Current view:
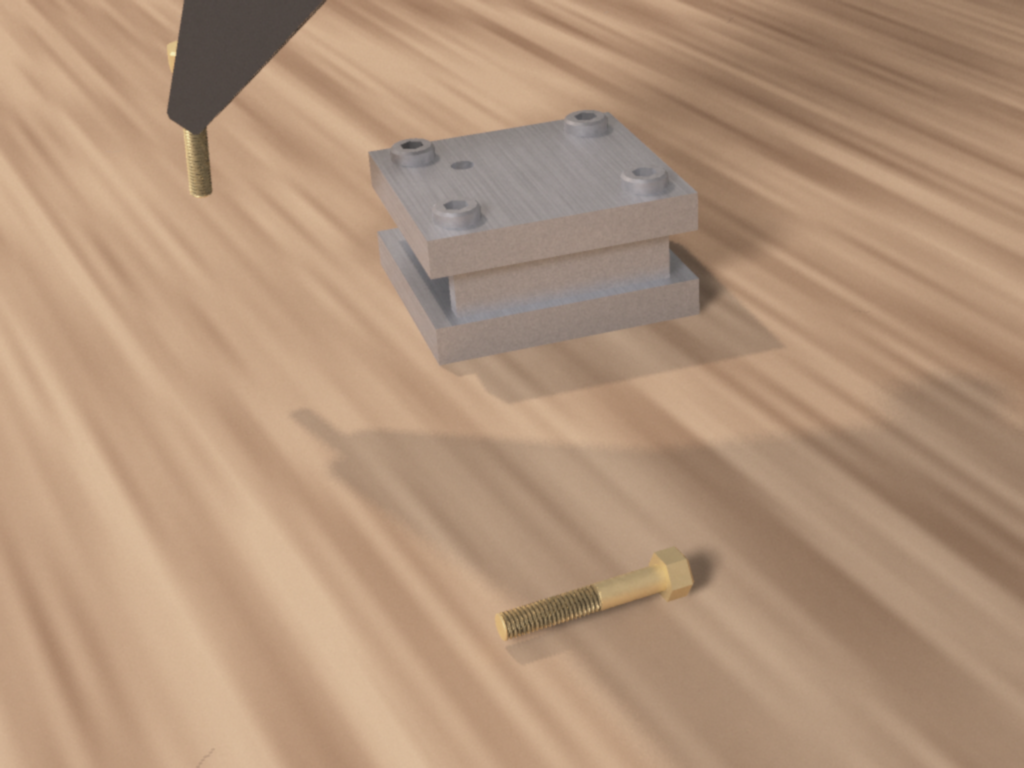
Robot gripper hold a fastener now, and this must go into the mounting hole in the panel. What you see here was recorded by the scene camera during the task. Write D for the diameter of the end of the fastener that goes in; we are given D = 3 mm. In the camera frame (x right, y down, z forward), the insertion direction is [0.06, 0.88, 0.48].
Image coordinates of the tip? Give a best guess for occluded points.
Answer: (201, 192)
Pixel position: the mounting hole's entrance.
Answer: (462, 165)
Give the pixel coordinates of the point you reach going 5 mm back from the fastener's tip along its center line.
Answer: (198, 158)
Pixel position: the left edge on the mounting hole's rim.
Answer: (450, 166)
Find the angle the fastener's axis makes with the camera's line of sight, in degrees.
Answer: 58.9
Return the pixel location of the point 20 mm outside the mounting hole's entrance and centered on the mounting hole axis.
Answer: (450, 28)
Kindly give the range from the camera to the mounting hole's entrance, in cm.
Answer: 24.2 cm
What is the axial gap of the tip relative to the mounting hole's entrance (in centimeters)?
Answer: 0.67
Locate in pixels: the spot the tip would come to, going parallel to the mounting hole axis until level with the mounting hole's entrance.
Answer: (209, 239)
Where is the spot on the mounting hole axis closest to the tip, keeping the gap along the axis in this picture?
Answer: (458, 120)
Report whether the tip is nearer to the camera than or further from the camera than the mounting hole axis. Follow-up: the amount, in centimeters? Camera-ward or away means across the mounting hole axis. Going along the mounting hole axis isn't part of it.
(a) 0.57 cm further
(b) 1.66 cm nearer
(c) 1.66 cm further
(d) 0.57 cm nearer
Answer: b
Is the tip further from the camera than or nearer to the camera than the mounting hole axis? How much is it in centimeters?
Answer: 1.66 cm nearer
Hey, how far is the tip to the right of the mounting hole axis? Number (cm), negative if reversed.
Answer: -3.56
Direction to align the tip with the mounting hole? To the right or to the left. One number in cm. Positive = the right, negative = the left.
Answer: 3.56
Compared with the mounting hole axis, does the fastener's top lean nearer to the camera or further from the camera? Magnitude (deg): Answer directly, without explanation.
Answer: 9.9° nearer
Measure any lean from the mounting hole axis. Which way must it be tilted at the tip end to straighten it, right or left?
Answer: right
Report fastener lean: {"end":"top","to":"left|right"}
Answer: {"end":"top","to":"right"}
